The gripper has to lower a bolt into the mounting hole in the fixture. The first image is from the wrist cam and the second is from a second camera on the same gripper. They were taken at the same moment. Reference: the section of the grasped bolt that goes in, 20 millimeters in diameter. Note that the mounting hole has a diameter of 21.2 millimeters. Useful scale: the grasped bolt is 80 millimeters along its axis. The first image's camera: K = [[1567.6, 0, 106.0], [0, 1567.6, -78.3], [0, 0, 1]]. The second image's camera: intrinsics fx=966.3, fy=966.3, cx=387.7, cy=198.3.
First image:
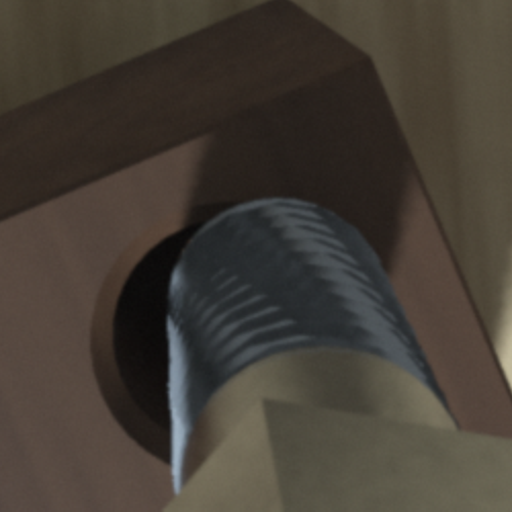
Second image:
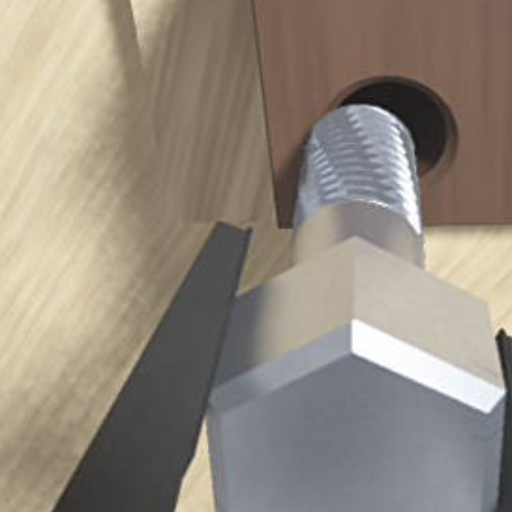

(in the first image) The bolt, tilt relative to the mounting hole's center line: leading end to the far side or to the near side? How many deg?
3.6° to the near side
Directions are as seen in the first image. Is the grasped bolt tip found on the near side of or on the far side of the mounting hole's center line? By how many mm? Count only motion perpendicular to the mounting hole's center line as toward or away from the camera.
2 mm to the near side
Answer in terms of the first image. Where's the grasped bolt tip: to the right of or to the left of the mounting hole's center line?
right
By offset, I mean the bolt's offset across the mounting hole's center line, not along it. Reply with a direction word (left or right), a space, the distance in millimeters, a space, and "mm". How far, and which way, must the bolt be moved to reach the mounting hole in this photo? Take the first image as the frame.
left 5 mm
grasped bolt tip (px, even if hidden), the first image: x=275, y=300
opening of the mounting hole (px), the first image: x=229, y=340
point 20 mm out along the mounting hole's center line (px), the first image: x=250, y=418
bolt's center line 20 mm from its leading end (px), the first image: x=298, y=389
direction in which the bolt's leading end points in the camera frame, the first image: [0.02, -0.11, 0.99]
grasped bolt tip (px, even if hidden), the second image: x=359, y=153
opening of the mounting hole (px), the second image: x=388, y=140
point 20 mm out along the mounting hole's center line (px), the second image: x=385, y=198
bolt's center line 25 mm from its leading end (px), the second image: x=358, y=220
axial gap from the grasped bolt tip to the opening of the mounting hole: 1 mm
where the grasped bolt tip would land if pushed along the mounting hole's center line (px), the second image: x=359, y=151
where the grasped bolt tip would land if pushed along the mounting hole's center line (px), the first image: x=274, y=297
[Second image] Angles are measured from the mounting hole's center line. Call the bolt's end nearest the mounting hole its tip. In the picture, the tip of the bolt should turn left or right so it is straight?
right
